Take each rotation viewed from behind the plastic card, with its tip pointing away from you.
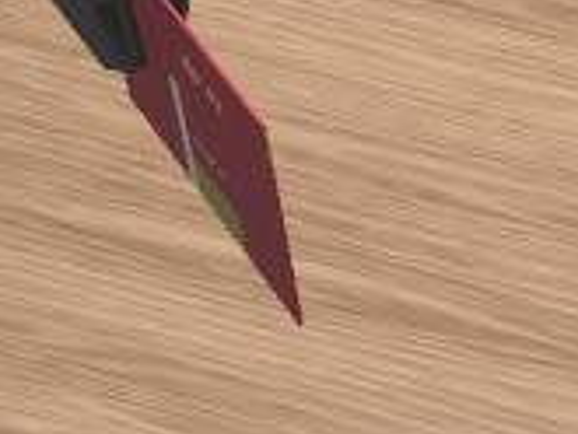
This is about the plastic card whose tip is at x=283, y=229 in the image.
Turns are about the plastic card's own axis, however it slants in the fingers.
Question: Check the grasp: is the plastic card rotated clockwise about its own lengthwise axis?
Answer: yes
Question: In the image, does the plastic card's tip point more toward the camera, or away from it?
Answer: toward
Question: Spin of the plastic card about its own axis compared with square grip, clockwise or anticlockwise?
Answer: clockwise
